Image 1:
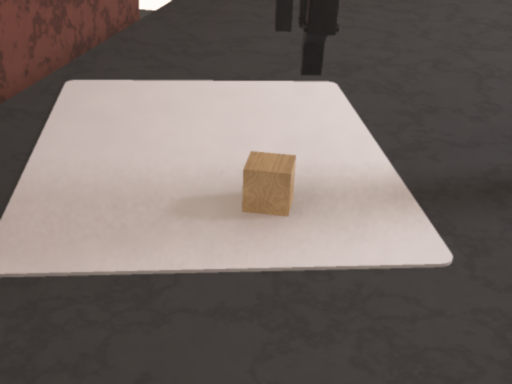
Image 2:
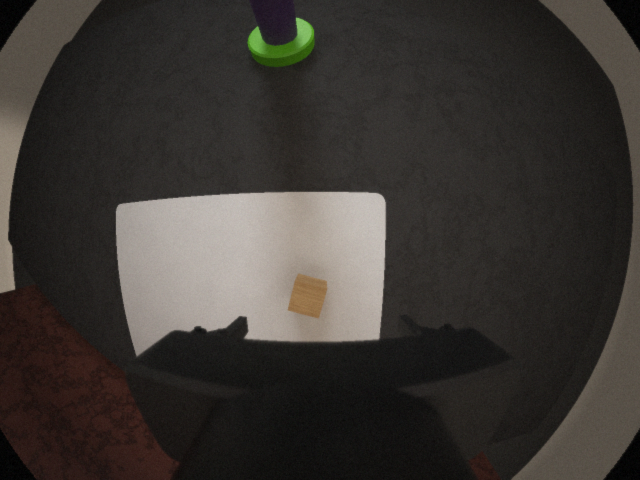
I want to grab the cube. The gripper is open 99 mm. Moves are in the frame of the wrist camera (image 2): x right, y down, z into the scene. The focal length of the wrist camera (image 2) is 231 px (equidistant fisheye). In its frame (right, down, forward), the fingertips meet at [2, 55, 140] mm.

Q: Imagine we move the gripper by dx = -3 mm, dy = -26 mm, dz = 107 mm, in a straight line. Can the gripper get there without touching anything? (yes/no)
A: yes

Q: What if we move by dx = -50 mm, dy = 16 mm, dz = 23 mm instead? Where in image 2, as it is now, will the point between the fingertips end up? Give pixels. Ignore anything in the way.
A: [256, 332]

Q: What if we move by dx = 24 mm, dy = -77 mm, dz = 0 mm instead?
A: [361, 204]

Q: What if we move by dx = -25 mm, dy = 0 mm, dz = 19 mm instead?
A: [288, 316]

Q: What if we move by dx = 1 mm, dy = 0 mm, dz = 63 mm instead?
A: [323, 301]

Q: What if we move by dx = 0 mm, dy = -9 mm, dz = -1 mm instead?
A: [322, 313]

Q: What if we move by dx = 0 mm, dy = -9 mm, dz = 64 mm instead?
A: [322, 291]

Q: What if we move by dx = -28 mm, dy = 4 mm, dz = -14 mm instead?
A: [275, 339]

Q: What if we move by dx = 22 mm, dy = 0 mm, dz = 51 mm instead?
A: [348, 304]
